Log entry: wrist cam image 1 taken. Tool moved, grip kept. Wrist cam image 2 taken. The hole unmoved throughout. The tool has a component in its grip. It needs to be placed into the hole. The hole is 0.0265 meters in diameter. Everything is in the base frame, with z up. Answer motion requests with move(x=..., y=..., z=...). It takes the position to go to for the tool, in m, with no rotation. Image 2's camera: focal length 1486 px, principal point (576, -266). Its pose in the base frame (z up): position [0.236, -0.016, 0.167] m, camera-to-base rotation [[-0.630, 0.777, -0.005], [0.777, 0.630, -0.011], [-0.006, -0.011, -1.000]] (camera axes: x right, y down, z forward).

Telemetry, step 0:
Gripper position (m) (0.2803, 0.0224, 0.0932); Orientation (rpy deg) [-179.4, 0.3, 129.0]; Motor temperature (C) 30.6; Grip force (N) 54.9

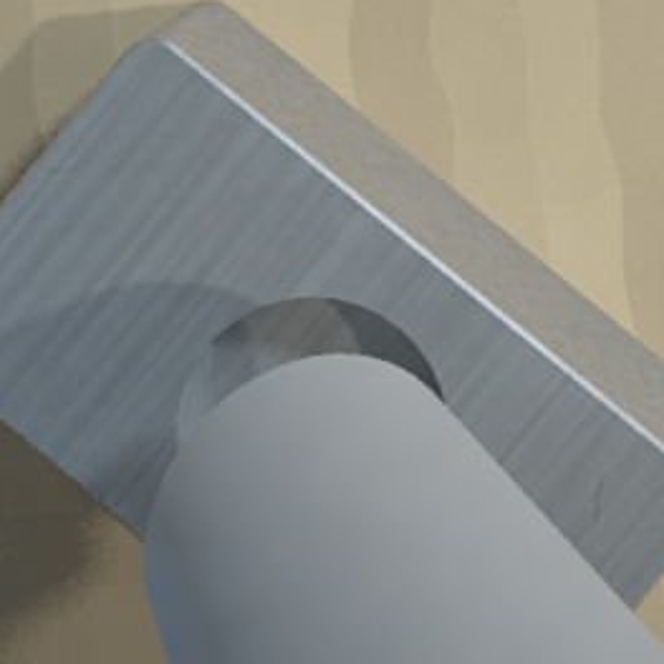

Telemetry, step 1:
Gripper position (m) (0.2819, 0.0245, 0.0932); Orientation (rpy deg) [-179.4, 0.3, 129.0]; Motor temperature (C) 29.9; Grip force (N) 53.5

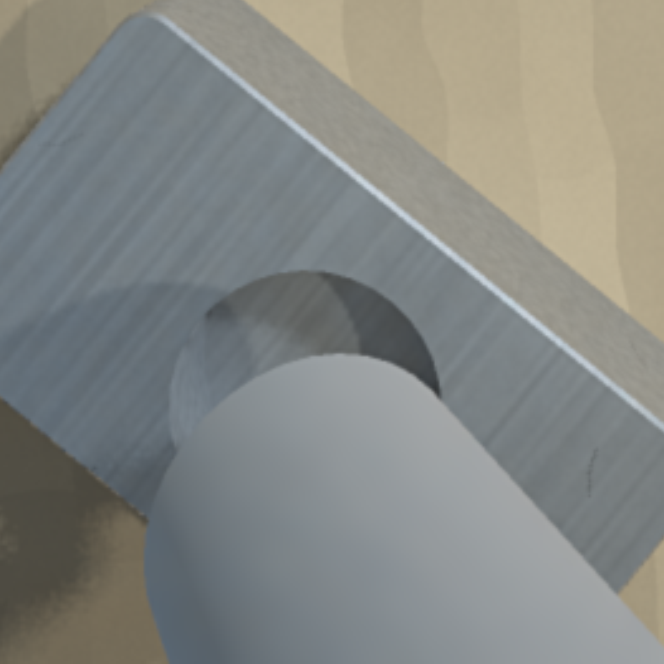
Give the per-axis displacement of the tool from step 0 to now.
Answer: (0.0016, 0.0021, 0.0000)

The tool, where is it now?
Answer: (0.2819, 0.0245, 0.0932)

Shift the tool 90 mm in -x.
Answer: move(x=0.1919, y=0.0245, z=0.0932)
